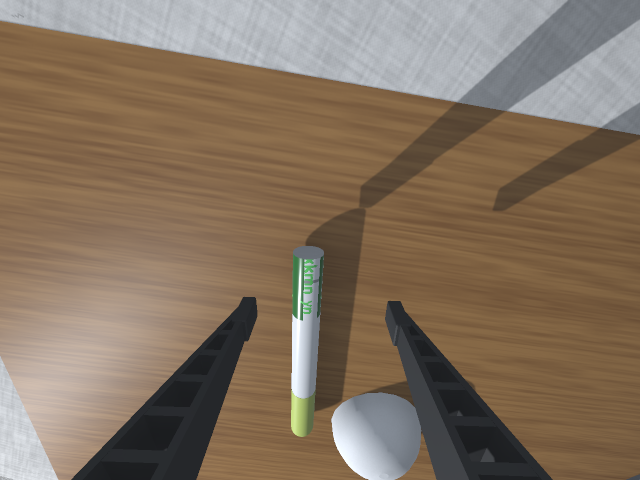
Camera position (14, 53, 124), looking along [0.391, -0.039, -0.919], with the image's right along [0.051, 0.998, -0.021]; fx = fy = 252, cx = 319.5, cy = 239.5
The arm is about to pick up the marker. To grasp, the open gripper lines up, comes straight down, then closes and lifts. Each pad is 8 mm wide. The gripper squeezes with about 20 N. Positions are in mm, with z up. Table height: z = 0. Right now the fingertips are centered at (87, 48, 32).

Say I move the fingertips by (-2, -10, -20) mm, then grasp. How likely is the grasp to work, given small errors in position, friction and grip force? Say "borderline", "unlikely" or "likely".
borderline

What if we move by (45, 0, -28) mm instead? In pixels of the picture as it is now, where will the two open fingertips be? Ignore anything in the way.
(279, 337) and (372, 339)
